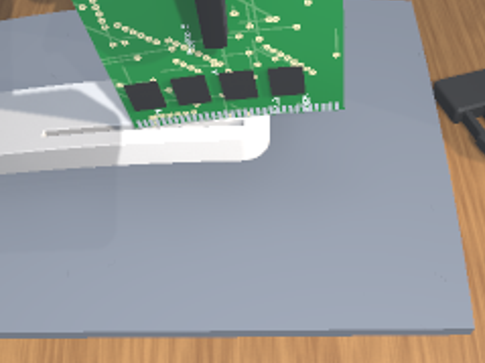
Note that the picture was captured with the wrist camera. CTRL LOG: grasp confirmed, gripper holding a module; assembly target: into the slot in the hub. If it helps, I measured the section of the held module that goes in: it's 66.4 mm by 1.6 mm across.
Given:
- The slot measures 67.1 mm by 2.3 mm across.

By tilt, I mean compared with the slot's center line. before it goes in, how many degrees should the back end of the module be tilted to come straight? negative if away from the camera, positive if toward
-3°
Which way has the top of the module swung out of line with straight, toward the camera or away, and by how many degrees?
Toward the camera, 3°
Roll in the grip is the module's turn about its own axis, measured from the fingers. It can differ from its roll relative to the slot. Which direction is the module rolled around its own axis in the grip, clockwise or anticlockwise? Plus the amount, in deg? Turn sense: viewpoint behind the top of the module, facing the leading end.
0°
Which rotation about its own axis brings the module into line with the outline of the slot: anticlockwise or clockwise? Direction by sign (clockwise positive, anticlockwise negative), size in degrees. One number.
+1
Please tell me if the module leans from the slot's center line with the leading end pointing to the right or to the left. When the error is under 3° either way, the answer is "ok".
Right
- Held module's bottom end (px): (237, 115)
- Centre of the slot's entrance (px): (139, 125)
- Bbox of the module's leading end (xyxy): [139, 106, 340, 128]
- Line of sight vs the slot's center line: 43°
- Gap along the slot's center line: 3 mm
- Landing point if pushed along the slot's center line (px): (238, 122)
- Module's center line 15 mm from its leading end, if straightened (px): (234, 82)
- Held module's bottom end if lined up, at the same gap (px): (137, 118)
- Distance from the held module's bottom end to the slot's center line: 32 mm
